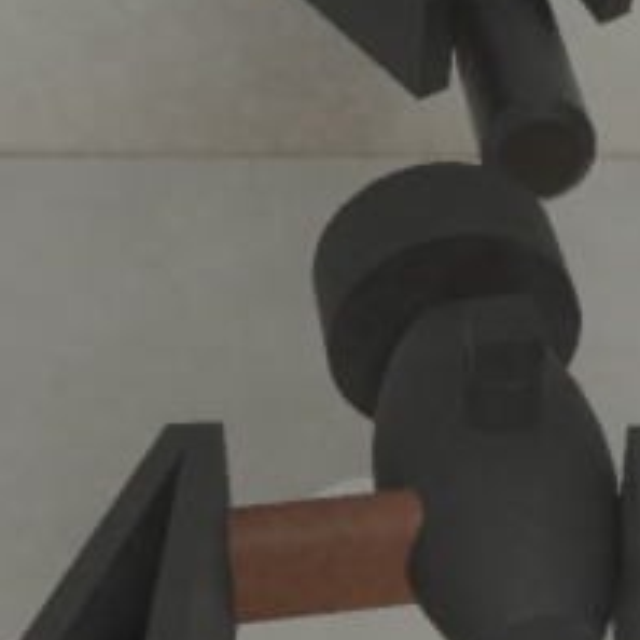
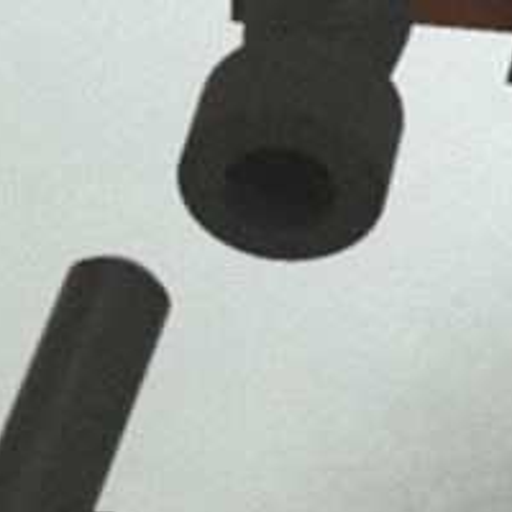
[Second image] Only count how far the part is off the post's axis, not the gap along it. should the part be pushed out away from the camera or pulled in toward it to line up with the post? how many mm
pushed out away from the camera, 1.4 mm
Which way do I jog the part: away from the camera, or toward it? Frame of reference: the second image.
away
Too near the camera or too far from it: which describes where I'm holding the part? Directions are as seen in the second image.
Too near the camera.
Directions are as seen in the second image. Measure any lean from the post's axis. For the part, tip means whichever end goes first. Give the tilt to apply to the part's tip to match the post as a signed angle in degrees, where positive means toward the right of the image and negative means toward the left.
-2.6°
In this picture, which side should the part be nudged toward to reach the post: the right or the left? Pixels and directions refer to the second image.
It should be nudged toward the left.
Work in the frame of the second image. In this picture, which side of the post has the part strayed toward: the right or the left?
It has strayed toward the right.
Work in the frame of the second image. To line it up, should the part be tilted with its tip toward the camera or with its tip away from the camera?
Tilt it 4.7° with its tip away from the camera.
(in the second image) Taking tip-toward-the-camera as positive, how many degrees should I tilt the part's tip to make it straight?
-4.7 degrees
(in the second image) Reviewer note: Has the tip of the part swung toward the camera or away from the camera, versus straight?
The tip has swung 4.7° toward the camera.
